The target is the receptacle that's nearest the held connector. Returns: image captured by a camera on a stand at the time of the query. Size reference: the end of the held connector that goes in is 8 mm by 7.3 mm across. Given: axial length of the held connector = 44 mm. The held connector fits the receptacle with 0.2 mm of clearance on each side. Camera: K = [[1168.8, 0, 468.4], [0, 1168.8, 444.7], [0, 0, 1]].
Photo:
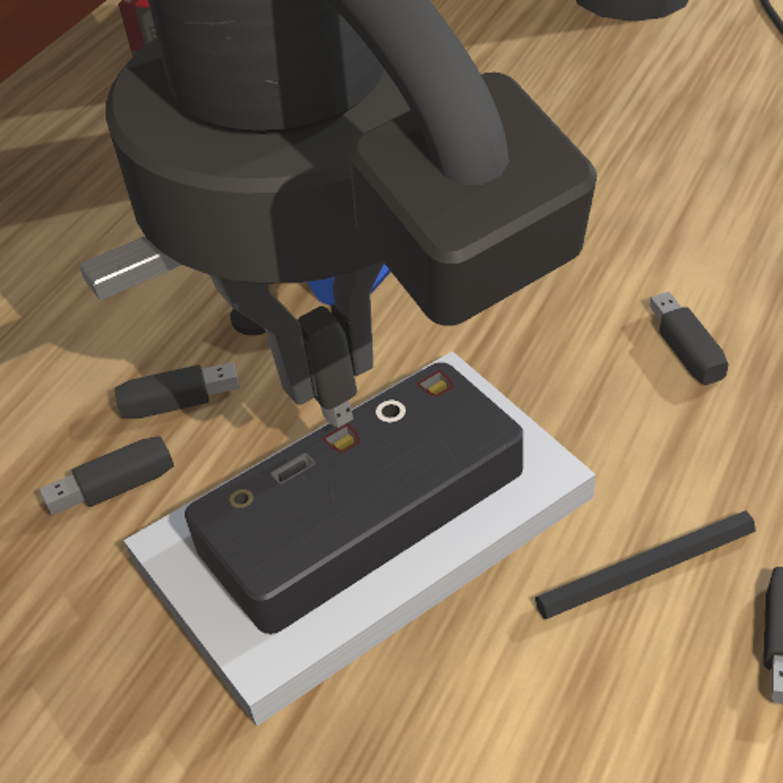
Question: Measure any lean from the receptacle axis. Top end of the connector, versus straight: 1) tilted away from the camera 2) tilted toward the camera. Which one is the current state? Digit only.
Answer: 2

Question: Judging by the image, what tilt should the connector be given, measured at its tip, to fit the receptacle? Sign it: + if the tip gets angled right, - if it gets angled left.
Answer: -3°

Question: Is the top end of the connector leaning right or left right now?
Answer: Left
